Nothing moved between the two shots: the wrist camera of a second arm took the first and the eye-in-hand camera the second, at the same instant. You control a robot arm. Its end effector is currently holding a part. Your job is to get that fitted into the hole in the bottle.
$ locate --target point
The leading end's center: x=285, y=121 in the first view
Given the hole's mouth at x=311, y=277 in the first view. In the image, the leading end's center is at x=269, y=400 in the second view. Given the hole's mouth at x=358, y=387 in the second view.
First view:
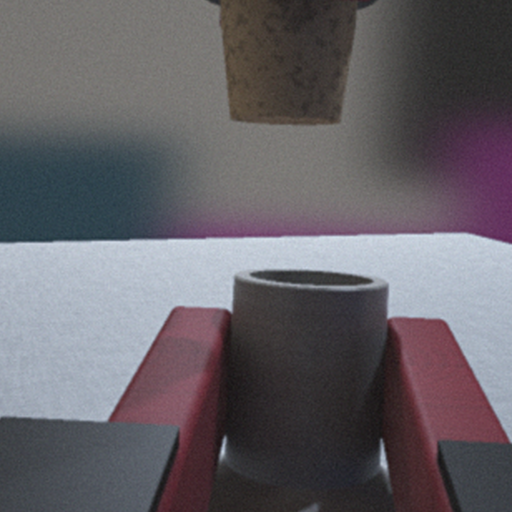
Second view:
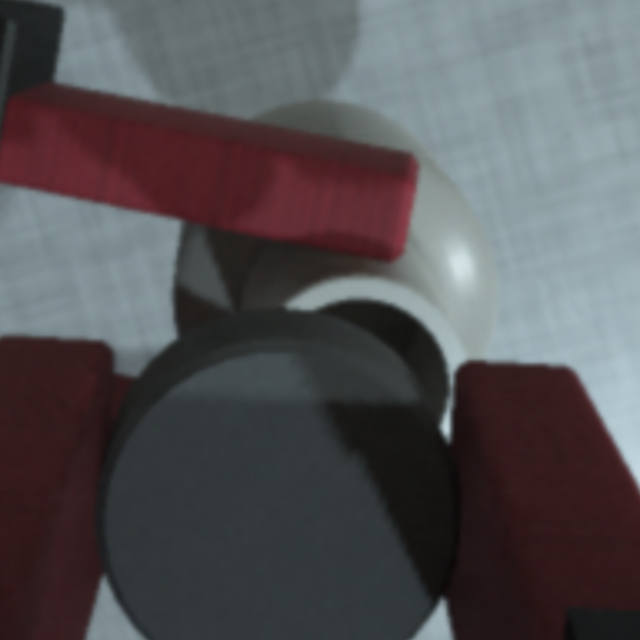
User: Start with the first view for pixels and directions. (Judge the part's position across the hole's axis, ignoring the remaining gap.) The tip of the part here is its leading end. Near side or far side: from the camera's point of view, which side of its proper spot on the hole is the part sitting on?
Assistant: Near side
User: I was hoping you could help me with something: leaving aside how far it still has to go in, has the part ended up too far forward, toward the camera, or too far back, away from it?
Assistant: forward
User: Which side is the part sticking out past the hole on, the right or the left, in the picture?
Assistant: left
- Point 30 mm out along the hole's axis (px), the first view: x=319, y=121
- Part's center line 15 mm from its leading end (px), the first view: x=287, y=35
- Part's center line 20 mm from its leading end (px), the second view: x=275, y=464
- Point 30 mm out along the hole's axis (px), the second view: x=381, y=476
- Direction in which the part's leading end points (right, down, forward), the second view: [-0.02, -0.10, 0.99]
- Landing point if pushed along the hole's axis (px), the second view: x=263, y=325
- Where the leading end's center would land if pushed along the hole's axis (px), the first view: x=277, y=284
